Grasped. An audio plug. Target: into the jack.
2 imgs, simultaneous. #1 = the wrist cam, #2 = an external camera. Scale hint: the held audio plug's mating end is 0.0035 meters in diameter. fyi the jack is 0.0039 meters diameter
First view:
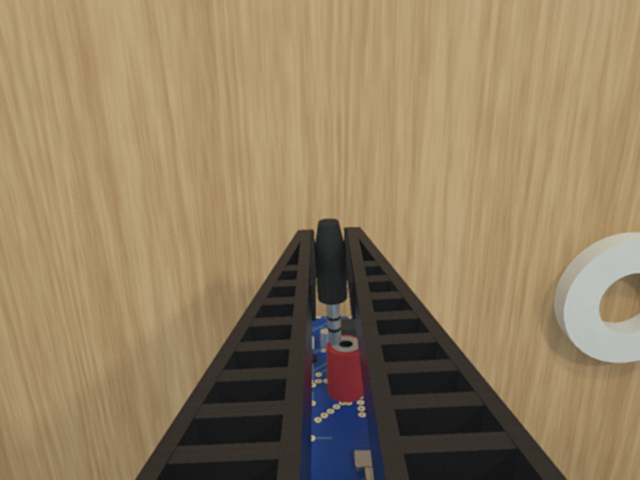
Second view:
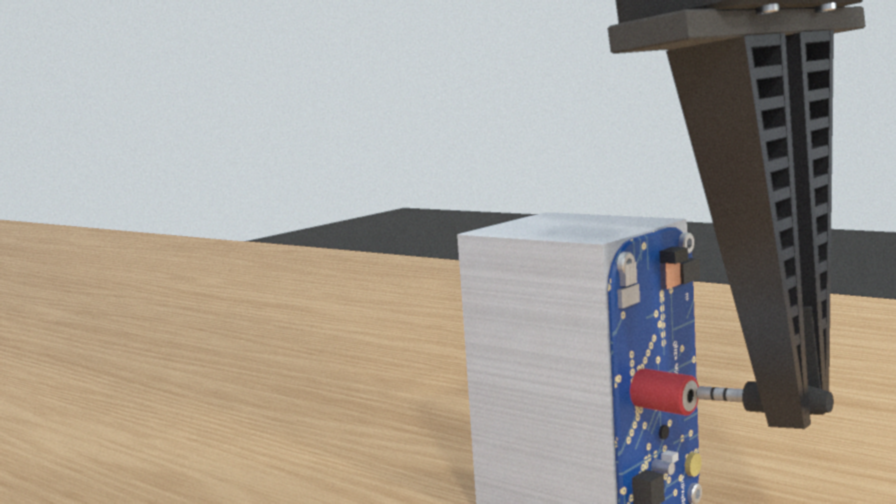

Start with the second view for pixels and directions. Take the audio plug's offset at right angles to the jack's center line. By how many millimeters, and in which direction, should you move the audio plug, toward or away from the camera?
2.7 mm toward the camera
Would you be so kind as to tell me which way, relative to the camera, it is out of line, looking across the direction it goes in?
Away from the camera
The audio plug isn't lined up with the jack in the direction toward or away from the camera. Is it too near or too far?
Too far
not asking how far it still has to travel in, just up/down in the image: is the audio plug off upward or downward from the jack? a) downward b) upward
b
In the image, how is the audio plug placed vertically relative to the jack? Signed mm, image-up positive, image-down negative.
+1.2 mm
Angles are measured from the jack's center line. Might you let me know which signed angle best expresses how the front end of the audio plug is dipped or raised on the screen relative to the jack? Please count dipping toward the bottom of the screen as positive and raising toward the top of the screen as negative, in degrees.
+5°
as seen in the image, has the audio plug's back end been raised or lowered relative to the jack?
it's been raised.
